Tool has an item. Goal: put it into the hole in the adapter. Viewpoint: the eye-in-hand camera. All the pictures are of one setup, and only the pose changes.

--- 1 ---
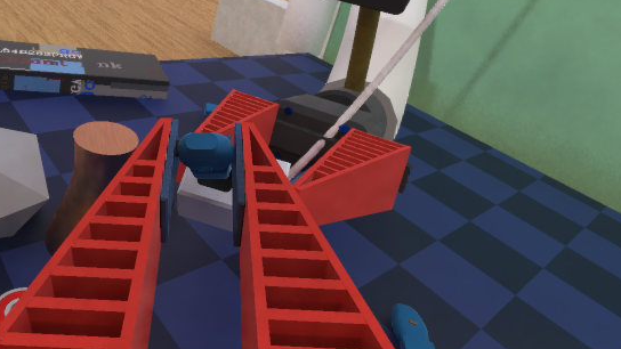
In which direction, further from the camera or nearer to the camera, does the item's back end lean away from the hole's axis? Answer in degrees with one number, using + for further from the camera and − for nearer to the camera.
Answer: -16
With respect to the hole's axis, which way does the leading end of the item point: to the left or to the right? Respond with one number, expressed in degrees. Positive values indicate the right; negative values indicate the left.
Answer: 6
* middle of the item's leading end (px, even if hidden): (211, 166)
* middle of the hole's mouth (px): (216, 177)
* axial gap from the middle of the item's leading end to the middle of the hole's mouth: 8.2 mm

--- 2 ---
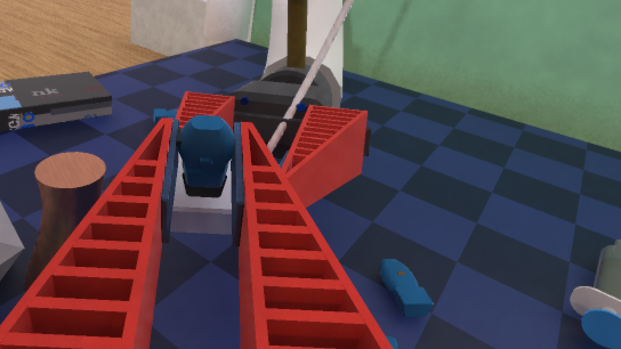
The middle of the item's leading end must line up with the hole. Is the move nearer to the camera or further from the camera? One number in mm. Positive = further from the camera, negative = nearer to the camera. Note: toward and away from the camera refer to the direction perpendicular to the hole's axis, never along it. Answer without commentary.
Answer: 0.0
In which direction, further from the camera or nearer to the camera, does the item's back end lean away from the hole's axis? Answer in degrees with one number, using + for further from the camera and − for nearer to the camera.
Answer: 0
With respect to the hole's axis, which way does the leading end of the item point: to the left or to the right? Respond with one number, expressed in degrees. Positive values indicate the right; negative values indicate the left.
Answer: 0
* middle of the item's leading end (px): (204, 175)
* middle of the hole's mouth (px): (204, 184)
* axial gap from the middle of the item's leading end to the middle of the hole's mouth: 7.5 mm

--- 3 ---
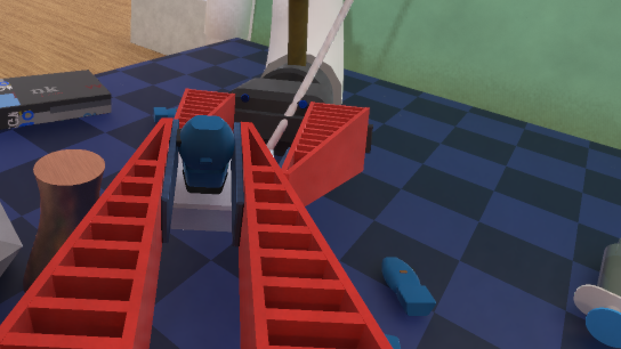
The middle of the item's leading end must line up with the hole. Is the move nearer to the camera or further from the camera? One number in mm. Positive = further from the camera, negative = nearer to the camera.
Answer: 0.0
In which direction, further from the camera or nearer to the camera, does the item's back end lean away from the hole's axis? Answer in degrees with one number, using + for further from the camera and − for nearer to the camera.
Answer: 0
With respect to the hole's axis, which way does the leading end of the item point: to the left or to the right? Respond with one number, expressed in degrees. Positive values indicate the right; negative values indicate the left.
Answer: 0
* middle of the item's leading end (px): (204, 175)
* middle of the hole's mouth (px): (204, 181)
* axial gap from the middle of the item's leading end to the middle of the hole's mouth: 4.6 mm

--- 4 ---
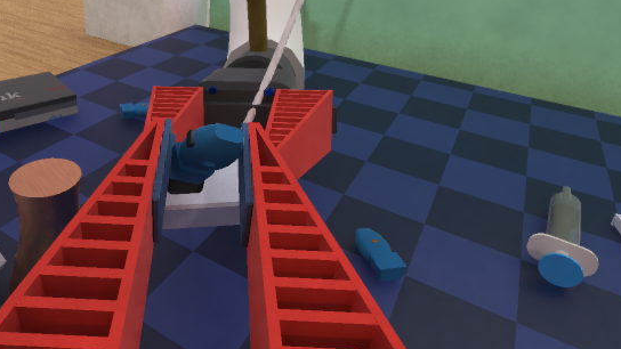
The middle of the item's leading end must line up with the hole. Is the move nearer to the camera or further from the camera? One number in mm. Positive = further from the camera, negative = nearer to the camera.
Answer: -0.1
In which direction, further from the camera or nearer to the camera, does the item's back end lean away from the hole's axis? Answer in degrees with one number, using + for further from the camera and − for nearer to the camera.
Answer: -6
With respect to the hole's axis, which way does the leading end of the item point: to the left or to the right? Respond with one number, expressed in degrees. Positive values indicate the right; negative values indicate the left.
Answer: -22
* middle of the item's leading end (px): (184, 169)
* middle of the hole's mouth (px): (184, 181)
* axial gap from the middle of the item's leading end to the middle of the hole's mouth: 10.0 mm

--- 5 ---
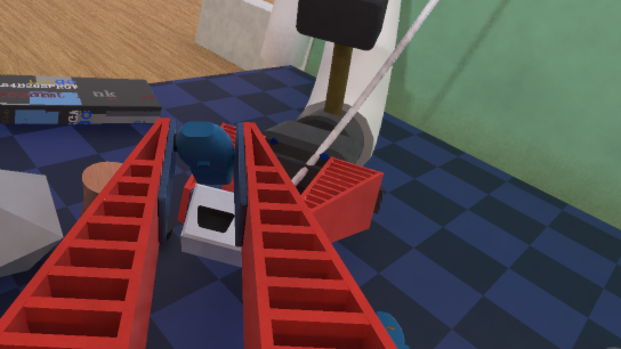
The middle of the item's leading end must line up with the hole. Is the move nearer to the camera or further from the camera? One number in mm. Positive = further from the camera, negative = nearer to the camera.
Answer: 0.8
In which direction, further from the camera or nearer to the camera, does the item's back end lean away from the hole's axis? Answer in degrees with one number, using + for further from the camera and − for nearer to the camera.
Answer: -6
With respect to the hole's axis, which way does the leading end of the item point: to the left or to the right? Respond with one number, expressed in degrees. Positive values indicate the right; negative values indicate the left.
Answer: 10
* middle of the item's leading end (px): (214, 172)
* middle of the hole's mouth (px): (214, 219)
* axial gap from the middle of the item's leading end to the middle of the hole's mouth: 45.7 mm

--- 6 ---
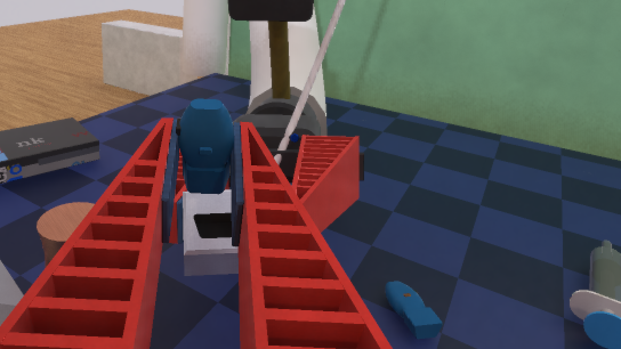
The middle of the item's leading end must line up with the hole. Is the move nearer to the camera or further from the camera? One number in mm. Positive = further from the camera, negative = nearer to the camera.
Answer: -5.3
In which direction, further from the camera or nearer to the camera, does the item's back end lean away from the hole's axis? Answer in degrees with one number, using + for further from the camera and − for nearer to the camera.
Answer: 13
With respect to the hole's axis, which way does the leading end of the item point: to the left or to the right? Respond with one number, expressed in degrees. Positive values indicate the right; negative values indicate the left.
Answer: 2
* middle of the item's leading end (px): (205, 183)
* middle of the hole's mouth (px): (216, 225)
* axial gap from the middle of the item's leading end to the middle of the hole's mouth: 20.1 mm

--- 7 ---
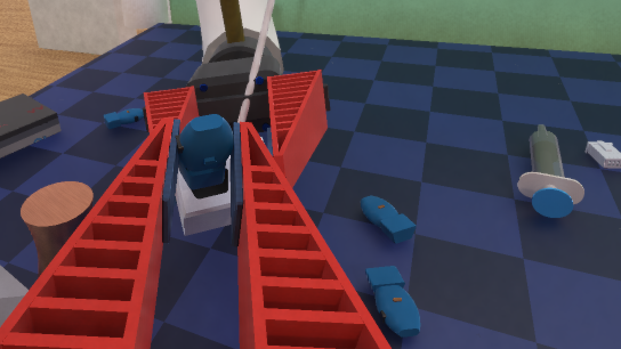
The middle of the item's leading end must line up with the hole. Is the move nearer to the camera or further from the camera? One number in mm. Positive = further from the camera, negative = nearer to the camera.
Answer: 1.4
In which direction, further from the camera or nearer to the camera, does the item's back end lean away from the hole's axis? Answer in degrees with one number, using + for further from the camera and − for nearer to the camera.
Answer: 2
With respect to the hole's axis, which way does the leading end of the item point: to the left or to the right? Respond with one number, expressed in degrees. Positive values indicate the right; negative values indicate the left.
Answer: 0
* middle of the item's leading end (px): (204, 175)
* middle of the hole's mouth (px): (209, 184)
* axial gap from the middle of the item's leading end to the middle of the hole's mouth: 10.6 mm
